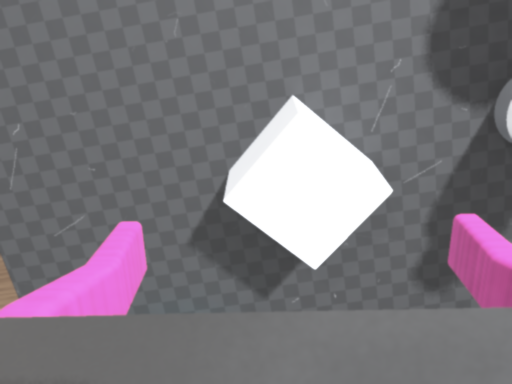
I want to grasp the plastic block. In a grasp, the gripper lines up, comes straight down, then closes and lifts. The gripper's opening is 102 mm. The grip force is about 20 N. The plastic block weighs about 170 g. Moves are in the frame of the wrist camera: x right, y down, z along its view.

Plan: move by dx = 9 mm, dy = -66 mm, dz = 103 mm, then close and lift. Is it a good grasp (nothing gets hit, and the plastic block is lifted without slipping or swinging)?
No.

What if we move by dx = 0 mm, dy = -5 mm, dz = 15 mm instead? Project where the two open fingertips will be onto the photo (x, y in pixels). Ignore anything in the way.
(153, 229) and (433, 223)

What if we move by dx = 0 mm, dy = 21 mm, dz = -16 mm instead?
(131, 324) and (473, 318)

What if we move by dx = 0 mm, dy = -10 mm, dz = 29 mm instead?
(161, 214) and (420, 208)

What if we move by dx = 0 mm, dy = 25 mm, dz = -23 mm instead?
(125, 344) and (483, 338)

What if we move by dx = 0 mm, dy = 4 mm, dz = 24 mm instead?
(158, 250) and (424, 244)
